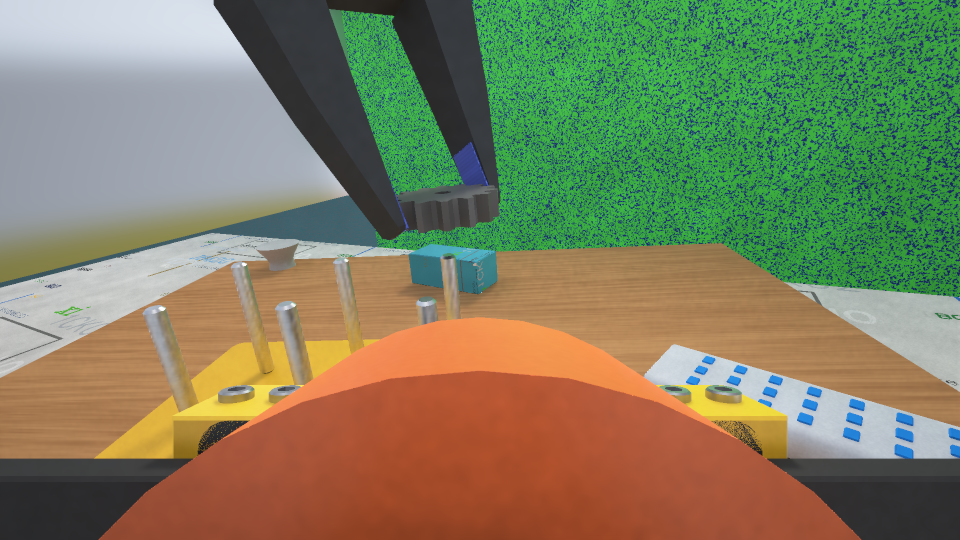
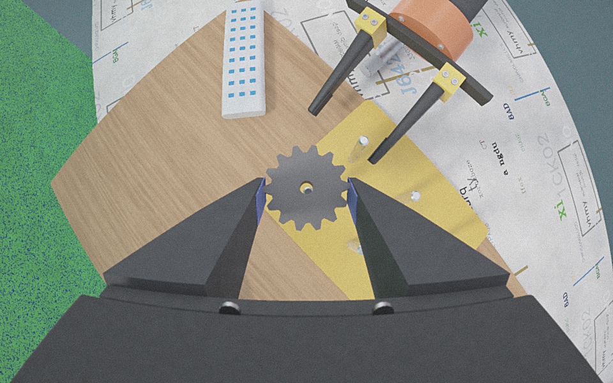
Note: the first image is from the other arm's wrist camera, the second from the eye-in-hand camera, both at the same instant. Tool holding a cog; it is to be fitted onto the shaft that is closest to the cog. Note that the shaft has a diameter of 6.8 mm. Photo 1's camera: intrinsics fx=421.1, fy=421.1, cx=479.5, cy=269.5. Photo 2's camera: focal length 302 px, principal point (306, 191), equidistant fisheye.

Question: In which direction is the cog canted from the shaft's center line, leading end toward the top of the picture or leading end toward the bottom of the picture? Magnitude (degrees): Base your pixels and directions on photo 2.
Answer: 1° up

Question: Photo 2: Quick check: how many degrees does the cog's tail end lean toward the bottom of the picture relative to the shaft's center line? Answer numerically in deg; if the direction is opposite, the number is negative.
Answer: +1

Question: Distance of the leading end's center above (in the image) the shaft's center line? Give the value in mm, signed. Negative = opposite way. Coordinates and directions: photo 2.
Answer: -0.3

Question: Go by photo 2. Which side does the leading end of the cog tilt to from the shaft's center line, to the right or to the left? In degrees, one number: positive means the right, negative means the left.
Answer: -1

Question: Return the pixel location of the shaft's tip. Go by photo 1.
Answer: (447, 254)

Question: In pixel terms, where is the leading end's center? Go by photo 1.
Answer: (445, 219)

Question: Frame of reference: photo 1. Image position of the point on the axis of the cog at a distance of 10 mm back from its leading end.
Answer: (443, 195)

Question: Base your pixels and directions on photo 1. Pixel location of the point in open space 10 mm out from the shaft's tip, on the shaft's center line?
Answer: (445, 232)

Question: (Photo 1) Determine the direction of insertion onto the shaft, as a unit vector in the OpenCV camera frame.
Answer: [0.07, 0.94, 0.33]

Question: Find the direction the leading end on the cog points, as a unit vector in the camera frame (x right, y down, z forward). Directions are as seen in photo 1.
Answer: [0.09, 0.94, 0.33]

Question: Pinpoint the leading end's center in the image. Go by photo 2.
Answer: (306, 189)

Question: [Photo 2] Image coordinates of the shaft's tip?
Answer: (308, 192)

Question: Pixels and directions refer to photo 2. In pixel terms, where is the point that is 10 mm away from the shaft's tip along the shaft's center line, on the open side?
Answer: (308, 190)

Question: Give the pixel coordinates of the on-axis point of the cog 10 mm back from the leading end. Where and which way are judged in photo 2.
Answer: (306, 187)

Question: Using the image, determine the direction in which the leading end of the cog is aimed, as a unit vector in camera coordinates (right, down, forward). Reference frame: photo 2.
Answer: [0.00, 0.10, 1.00]

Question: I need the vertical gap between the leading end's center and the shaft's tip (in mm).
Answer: 15.8

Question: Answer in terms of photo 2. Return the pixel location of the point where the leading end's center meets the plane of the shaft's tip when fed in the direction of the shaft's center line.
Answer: (306, 192)

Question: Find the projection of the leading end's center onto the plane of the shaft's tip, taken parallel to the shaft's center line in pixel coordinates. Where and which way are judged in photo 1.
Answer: (449, 254)

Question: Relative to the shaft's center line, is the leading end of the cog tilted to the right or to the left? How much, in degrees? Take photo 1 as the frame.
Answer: 1° right

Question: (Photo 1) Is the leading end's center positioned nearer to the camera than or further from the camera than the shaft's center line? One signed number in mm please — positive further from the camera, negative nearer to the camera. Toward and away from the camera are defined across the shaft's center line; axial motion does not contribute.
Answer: +0.8
